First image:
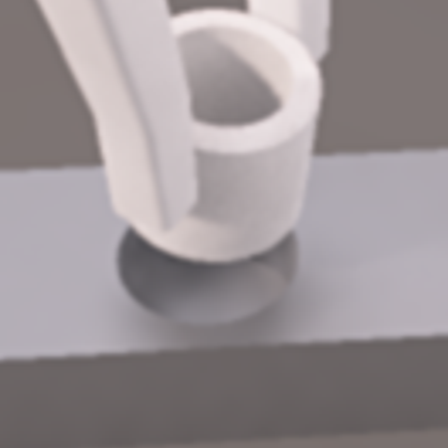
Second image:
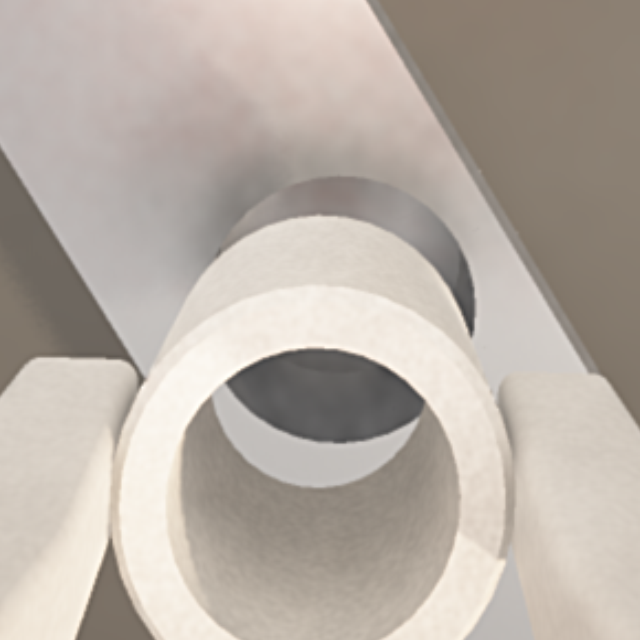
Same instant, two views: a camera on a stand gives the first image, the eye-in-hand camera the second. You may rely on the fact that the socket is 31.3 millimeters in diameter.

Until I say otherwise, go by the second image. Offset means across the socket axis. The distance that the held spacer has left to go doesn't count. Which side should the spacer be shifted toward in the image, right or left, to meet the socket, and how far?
Right, 2.0 mm
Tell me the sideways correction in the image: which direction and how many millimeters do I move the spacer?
Right, 2.0 mm
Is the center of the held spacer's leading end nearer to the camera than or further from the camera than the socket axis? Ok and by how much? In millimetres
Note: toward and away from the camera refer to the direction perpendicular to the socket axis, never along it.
nearer, 0.1 mm
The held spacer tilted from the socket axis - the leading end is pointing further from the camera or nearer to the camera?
further
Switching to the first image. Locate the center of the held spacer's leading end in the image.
(210, 189)
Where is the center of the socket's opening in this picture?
(208, 255)
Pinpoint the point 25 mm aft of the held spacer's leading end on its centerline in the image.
(222, 85)
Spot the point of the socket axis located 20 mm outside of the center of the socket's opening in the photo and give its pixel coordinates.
(201, 171)
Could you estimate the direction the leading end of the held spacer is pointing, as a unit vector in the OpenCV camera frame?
[-0.14, 0.64, 0.75]
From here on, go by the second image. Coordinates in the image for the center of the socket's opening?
(340, 310)
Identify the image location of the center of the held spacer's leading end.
(320, 372)
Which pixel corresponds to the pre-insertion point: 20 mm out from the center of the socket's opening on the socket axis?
(339, 404)
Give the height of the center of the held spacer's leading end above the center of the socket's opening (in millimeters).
14.2 mm
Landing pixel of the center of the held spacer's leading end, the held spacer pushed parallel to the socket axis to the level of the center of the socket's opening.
(322, 309)
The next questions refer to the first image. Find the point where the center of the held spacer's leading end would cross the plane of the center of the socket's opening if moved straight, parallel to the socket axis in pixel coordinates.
(214, 248)
